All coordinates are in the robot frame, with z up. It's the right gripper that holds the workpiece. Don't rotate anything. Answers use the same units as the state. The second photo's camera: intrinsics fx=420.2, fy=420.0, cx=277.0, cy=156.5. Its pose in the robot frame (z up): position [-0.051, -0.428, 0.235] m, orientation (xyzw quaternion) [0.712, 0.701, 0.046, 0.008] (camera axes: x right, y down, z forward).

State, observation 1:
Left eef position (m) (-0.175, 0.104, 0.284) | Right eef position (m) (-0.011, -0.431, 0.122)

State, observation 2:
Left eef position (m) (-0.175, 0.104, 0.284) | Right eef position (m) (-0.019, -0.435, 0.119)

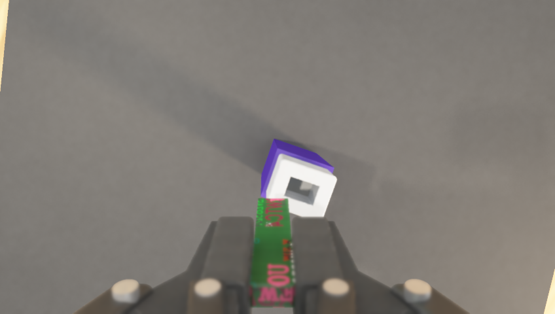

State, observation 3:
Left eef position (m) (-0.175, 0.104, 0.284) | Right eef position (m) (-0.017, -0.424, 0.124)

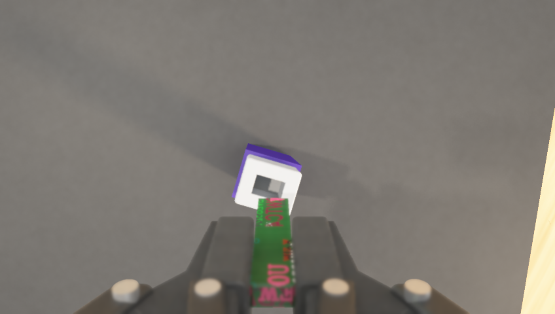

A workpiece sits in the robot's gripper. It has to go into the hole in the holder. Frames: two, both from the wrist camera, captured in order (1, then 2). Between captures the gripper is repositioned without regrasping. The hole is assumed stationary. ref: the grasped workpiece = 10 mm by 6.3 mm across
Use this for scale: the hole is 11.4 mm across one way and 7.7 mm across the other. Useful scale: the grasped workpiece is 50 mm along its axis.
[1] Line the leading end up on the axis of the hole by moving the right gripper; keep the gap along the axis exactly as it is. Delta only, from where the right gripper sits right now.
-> (-0.003, -0.001, 0.000)
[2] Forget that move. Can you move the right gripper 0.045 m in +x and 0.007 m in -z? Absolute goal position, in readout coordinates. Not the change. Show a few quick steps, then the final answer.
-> Now at (-0.017, -0.424, 0.124)
Move by (0.045, 0.000, -0.007)
x: -0.017 + 0.045 = 0.028
y: -0.424 + 0.000 = -0.424
z: 0.124 - 0.007 = 0.117
So: (0.028, -0.424, 0.117)
